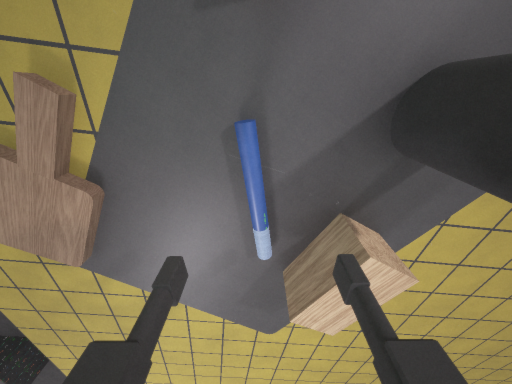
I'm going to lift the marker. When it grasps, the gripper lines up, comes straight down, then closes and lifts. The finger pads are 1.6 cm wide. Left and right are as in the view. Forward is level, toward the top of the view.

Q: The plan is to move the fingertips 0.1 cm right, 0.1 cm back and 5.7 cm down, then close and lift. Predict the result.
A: The fingers miss it, and close on air.

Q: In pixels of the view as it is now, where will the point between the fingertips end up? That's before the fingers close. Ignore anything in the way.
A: (259, 213)
